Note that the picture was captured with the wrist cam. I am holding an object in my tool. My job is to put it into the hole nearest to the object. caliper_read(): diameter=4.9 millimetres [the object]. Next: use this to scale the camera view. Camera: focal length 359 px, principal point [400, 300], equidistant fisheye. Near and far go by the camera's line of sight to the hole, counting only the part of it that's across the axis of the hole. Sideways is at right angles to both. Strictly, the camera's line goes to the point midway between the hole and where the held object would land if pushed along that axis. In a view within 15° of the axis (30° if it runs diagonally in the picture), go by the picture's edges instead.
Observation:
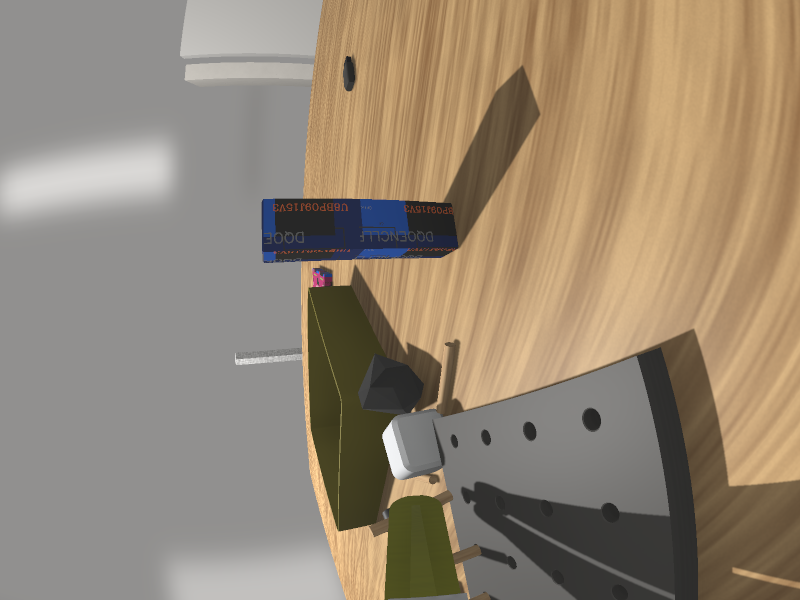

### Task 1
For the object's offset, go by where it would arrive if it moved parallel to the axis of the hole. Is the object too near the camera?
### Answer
No
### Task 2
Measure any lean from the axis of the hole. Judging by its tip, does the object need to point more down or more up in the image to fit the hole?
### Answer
down
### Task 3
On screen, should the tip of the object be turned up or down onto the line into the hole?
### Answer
down
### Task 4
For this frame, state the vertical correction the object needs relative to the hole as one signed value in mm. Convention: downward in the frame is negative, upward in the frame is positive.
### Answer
-3.1 mm
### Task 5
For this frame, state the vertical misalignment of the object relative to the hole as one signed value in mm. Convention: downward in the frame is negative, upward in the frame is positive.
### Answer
+3.1 mm
